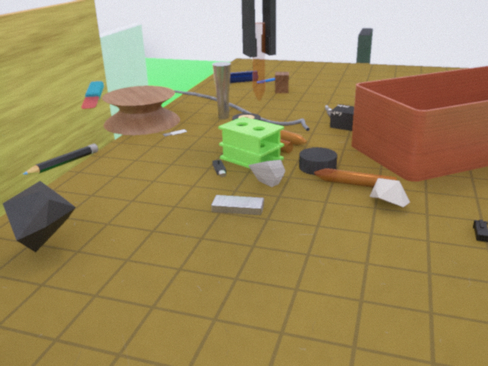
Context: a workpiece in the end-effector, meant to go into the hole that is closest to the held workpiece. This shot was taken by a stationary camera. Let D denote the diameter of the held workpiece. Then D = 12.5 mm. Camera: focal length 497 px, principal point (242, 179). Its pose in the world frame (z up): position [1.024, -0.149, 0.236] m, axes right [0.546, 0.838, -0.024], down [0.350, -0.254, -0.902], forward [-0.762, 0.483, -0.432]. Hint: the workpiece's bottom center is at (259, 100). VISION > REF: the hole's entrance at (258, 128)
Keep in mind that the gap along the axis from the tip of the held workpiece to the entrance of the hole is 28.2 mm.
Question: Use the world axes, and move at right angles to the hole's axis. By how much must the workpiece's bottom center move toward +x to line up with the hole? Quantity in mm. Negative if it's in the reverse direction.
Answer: 5.7

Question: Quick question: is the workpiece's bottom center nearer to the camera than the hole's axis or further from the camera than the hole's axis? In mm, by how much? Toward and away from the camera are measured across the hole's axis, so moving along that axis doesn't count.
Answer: Hard to tell from this view: probably between 5.0 mm further and 18.0 mm further. I'd look again from closer, or from another side.

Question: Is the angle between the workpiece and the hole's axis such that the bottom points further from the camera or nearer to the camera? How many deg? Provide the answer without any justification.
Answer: 0 deg

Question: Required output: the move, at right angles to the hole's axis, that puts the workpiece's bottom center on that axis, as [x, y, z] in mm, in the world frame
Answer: [5.7, -4.6, 0.0]

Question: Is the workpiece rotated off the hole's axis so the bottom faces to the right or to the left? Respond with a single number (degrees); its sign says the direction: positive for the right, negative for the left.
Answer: 0

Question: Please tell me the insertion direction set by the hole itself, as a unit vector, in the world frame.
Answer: [0.00, 0.00, -1.00]

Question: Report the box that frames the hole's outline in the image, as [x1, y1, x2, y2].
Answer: [252, 126, 265, 130]

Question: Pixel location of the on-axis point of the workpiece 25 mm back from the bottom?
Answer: (258, 76)

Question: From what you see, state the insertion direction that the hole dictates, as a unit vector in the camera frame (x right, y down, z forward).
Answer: [0.02, 0.90, 0.43]

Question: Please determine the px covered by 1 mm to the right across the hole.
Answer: 1.0

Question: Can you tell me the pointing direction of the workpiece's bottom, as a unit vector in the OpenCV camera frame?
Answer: [0.02, 0.90, 0.43]

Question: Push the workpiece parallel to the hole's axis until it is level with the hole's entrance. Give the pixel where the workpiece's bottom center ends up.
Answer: (259, 126)

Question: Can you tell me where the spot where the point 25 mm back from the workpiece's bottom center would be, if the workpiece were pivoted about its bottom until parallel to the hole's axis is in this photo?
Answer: (258, 76)
